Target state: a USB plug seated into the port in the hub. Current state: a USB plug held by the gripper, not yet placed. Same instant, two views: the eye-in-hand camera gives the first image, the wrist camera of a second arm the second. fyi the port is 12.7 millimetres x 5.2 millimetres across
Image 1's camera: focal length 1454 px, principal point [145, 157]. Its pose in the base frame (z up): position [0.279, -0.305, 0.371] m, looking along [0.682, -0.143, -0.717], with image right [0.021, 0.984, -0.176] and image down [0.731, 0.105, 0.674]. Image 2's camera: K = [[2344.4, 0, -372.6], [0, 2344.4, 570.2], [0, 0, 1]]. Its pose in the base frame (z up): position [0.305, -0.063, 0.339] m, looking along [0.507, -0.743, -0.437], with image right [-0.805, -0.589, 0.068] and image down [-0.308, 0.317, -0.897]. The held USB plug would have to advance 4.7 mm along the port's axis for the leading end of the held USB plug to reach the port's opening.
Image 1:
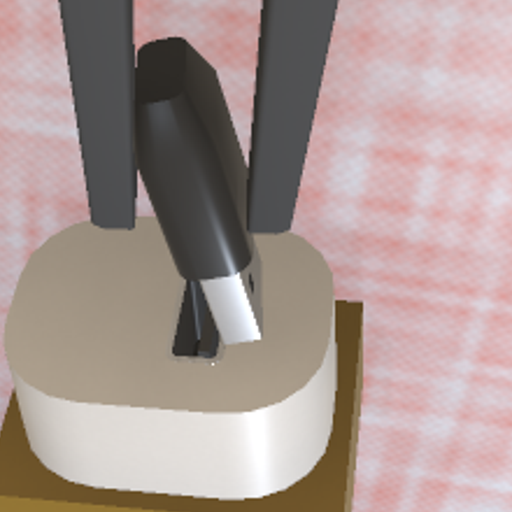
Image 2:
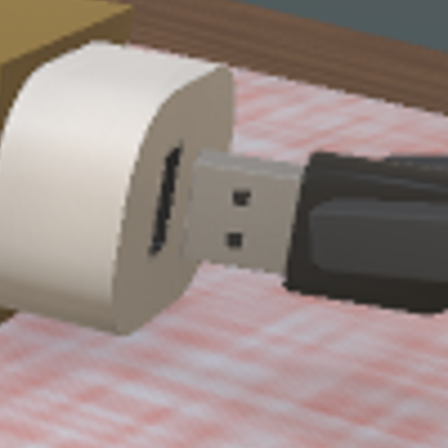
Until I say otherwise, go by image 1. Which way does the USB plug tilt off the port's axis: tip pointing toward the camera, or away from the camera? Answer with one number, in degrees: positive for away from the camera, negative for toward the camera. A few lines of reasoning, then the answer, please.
If it were straight, the USB plug would be seen about 42° from end-on
It's seen about 45° from end-on
Its tail end leans 45 - 42 = 3° away from the camera, so its tip points toward the camera
Final answer: -3
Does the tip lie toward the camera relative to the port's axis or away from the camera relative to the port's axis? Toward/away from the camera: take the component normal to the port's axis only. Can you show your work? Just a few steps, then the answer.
Image 1: tip at [243, 303], port at [201, 315]
Image 2: tip at [191, 203], port at [165, 200]
Let g be the gap along the axis, d the offset away from image 1's camera, and s the offset to the right in image 1
s ≈ 4.9 mm
In image 1 it looks 0.8 mm out along the axis: 0.66 g + 0.75 d - 0.02 s = 0.8
In image 2 it looks 2.9 mm out along the axis: 0.96 g + 0.13 d - 0.25 s = 2.9
Solving: g = 4.7 mm, d = -2.9 mm
Final answer: Toward
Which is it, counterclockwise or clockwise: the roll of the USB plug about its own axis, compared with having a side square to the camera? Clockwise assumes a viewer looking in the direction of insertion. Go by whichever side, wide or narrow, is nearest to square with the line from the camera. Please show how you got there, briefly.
Across its tip, its midline runs from [223, 306] to [262, 300]
Square to the camera, that would run from [224, 309] to [262, 296]
So it's rolled about 14° clockwise
Final answer: Clockwise
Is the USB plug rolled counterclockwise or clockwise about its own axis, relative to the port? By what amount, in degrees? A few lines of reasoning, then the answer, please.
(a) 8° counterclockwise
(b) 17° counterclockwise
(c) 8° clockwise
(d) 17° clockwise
Across its tip, its midline runs from [223, 306] to [262, 300]
Matched to the port, that would run from [224, 304] to [262, 302]
So it's rolled about 8° counterclockwise
Final answer: a
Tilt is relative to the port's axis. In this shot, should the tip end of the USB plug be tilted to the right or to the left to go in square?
It should be tilted to the left.
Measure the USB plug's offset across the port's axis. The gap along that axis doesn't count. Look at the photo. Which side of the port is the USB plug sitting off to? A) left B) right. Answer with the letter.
B
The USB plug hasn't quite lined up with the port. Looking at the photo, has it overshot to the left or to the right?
It has overshot to the right.
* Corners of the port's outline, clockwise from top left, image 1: [188, 273], [231, 276], [216, 359], [170, 355]
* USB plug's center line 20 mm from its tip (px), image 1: [197, 175]
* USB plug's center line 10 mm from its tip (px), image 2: [278, 218]
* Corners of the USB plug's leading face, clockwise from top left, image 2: [202, 148], [186, 243], [180, 258], [195, 162]
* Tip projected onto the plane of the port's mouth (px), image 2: [152, 195]
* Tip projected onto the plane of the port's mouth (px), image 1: [245, 330]
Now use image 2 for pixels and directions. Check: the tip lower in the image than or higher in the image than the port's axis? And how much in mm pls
0.3 mm higher
